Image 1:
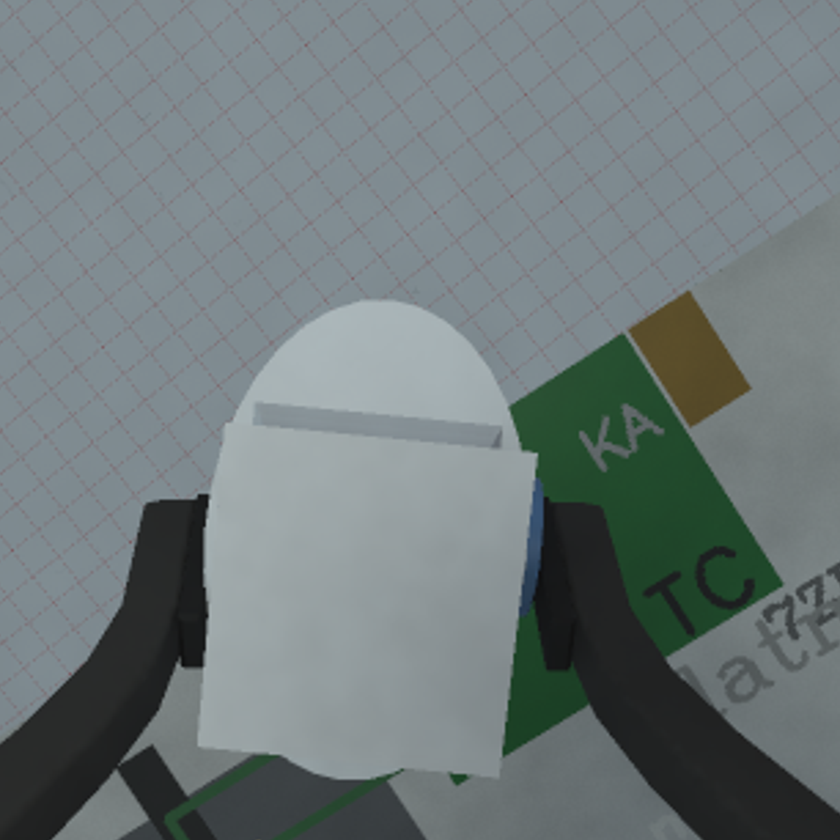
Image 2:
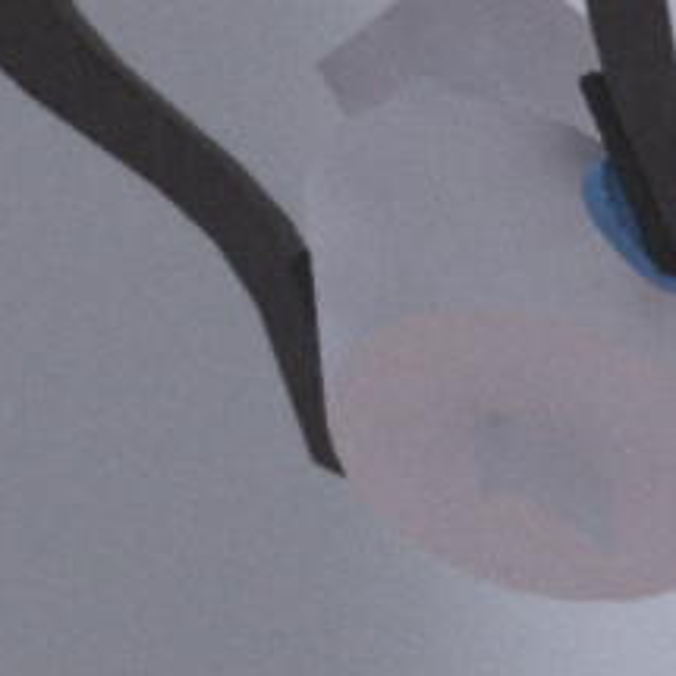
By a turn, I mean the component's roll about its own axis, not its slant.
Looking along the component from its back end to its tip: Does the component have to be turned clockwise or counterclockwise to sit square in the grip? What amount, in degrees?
counterclockwise, 5°

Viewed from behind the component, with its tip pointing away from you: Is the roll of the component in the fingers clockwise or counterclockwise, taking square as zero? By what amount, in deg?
clockwise, 5°

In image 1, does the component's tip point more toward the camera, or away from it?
away
